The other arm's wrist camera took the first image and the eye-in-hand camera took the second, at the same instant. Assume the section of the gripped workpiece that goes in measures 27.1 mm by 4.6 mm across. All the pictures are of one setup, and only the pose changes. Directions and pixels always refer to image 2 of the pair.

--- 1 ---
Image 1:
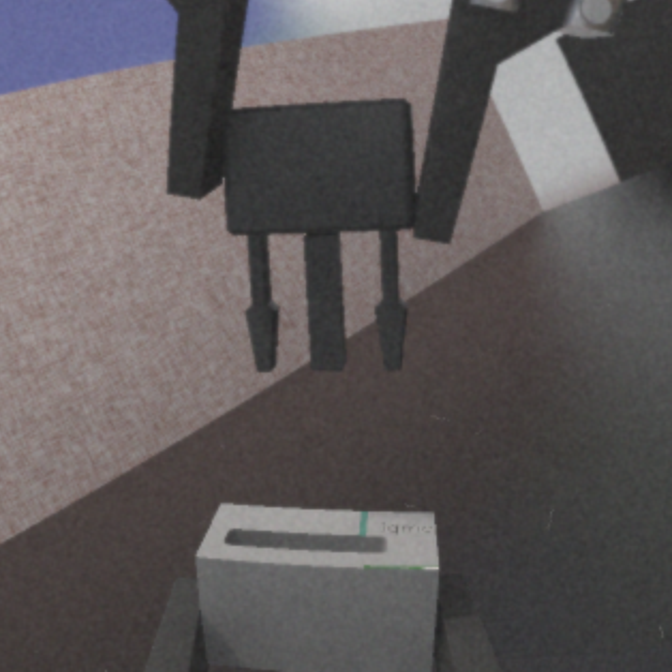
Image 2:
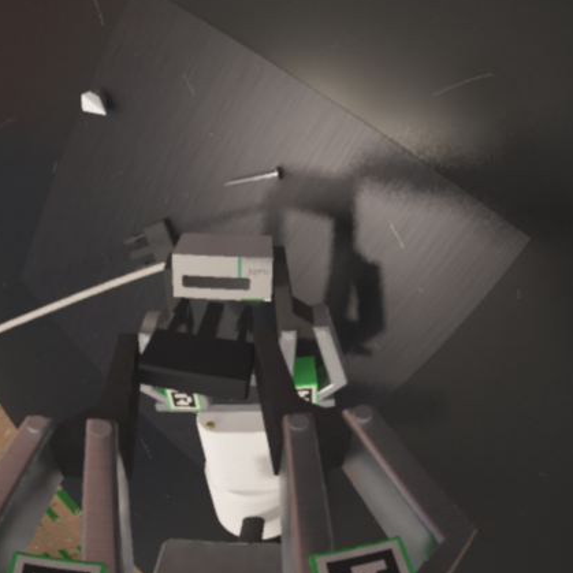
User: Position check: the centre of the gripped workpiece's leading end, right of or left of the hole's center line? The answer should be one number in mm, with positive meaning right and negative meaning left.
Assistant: 2.3
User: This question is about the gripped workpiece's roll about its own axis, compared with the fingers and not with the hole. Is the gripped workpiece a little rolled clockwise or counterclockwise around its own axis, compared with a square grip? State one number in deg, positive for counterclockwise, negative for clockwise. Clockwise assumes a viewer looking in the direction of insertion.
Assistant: -4
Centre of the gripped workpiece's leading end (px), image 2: [216, 307]

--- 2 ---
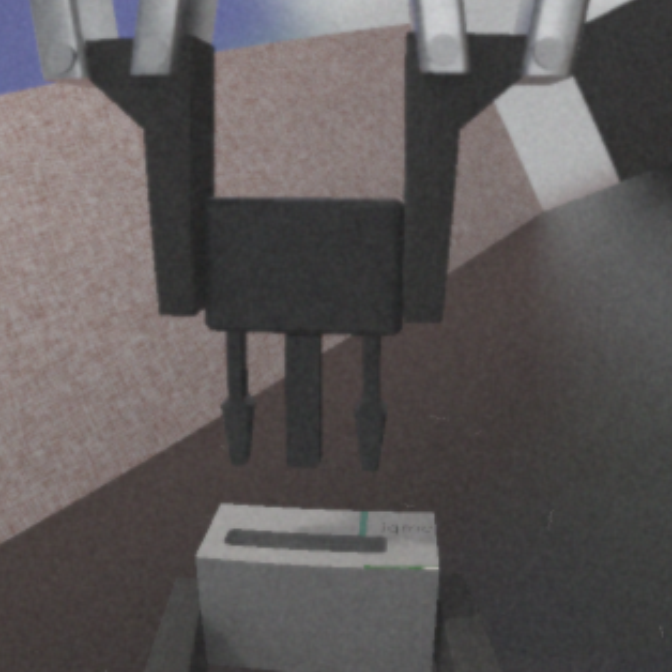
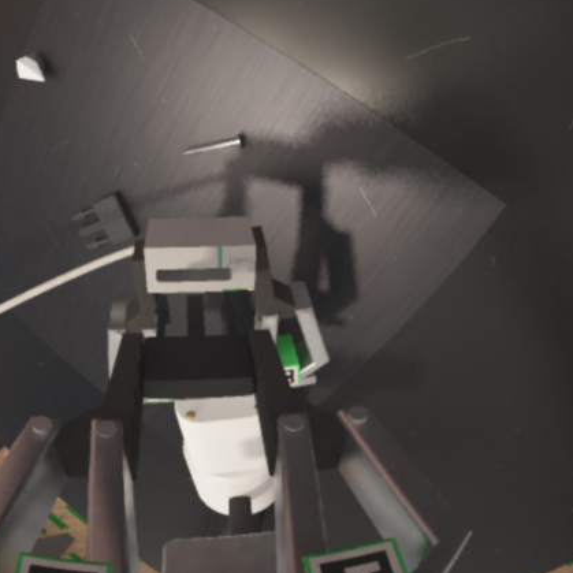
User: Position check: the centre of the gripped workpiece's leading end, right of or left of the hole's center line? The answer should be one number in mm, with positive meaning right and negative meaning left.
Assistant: 0.0
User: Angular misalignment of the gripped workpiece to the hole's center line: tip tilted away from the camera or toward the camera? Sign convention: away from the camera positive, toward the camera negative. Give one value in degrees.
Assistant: 0
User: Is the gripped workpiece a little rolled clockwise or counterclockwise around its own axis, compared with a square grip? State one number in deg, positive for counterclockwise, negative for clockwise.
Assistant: 0
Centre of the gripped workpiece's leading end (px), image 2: [194, 299]

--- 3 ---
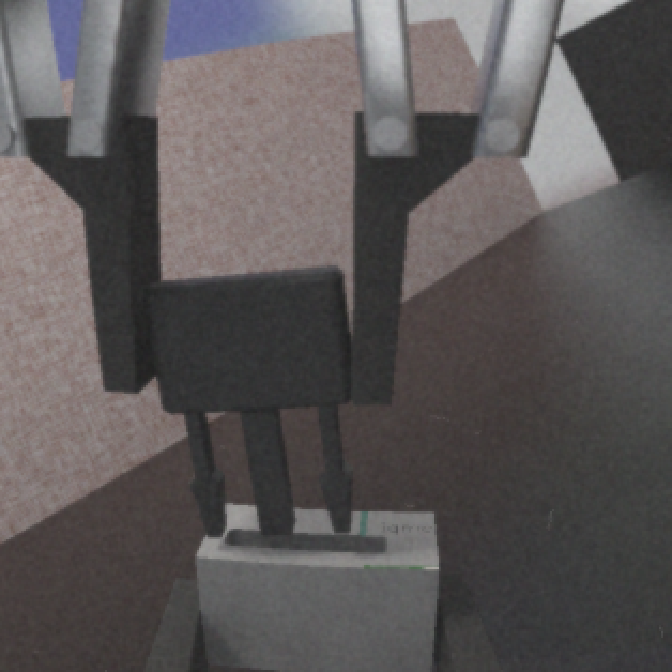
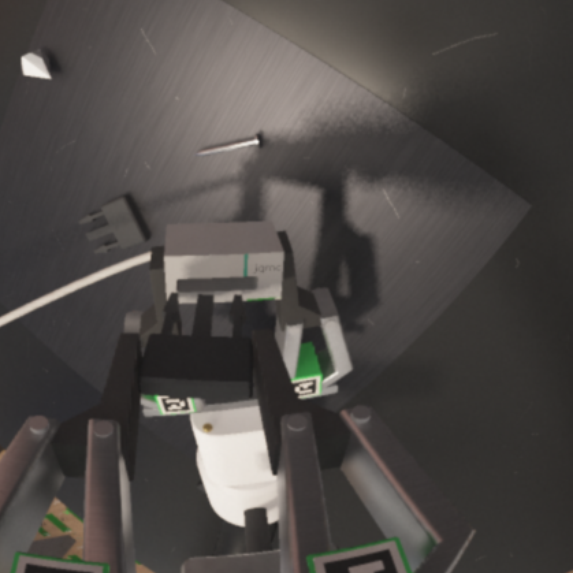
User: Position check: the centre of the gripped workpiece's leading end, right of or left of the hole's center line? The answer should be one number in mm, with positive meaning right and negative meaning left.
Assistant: -4.3
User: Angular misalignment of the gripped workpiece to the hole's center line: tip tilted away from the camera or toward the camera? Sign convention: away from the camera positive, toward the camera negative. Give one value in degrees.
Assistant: 0
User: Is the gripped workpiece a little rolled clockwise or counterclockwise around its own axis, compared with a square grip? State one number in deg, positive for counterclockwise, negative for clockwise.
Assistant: 0
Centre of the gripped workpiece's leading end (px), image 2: [206, 298]

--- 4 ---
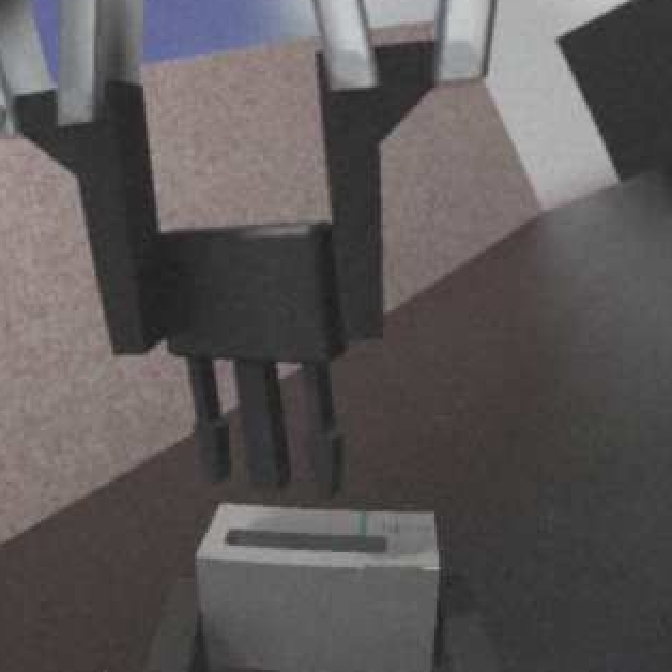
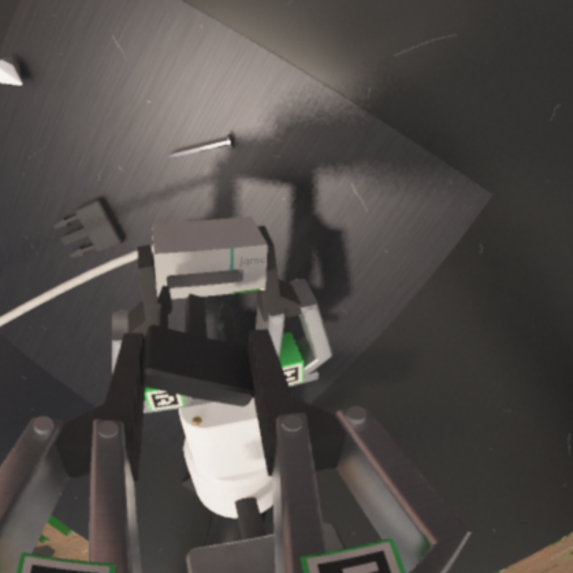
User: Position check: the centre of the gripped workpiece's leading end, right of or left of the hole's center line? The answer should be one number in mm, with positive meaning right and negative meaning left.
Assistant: -5.4
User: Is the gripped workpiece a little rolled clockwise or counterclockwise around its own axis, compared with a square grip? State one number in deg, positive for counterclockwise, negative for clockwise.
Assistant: -20
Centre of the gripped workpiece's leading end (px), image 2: [194, 299]
